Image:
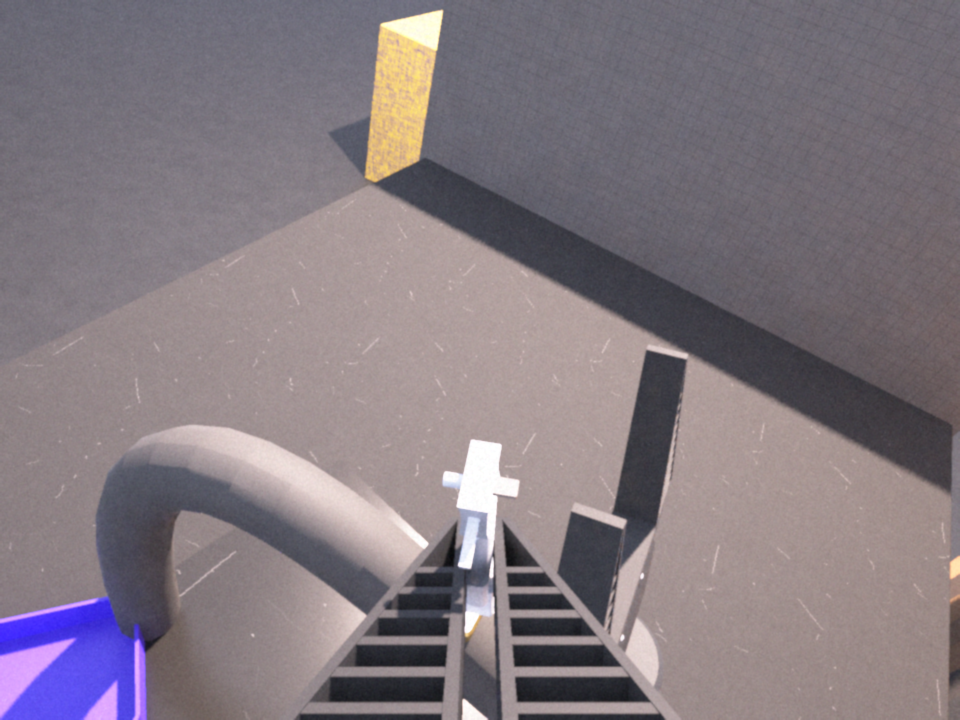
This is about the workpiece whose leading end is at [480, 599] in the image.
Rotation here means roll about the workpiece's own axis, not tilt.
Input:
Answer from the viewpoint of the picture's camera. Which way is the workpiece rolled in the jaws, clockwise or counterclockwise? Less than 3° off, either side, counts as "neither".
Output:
clockwise
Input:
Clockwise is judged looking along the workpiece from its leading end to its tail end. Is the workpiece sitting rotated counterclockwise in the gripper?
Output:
yes
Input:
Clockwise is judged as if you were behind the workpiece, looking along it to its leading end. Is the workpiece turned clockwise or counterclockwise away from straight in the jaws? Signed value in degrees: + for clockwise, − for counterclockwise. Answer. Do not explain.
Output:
10
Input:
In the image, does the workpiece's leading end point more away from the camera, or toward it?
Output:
away
